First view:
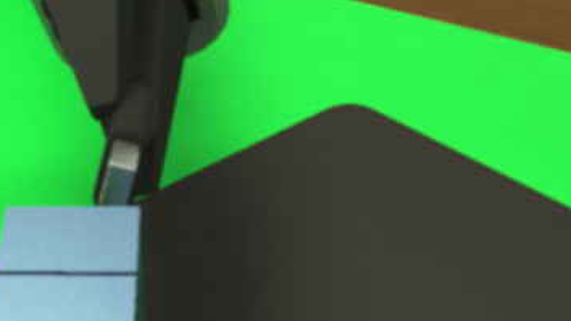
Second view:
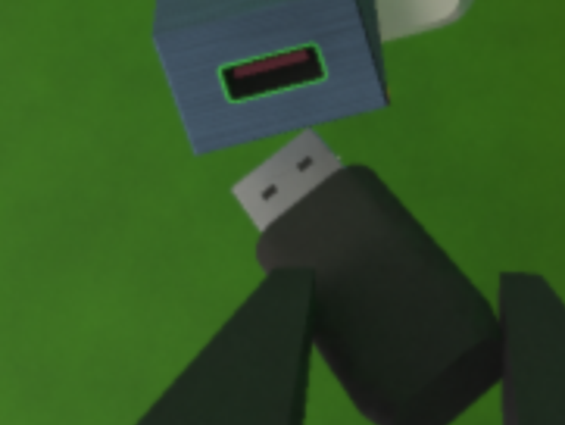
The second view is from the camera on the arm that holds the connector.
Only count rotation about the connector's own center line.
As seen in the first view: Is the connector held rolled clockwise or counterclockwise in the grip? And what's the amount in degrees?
Clockwise, 32°
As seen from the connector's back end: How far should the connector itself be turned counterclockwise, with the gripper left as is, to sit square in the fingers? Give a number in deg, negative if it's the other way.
-32
